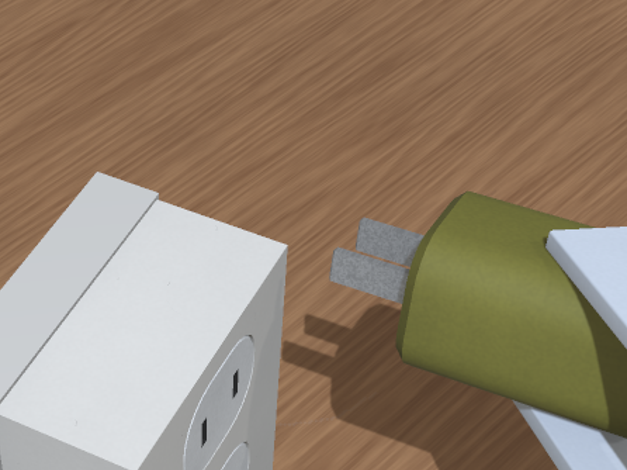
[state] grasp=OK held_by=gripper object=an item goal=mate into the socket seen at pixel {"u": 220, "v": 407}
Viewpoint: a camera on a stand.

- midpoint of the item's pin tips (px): (345, 248)
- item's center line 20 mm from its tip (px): (451, 281)
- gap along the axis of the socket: 9.6 mm
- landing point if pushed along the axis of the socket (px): (296, 231)
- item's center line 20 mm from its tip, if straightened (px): (450, 284)
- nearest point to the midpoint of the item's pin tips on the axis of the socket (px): (268, 427)
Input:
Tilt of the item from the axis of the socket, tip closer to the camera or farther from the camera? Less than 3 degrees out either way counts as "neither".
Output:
neither
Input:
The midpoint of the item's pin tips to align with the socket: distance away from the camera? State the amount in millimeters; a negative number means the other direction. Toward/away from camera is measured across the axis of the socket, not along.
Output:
-6.7
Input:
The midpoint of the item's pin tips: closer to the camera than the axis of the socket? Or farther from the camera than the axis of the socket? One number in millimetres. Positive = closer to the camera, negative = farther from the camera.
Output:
-6.7
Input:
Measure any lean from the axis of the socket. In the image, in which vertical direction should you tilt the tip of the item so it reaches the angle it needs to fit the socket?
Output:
Up
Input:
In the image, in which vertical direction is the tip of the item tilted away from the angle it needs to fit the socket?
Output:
Down
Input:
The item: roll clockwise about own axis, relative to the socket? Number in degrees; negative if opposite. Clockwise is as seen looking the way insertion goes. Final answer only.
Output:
15
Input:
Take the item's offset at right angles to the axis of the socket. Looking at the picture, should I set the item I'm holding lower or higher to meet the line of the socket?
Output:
lower
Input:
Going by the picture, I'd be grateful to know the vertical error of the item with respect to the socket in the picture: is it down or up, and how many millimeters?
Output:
Up, 34.9 mm
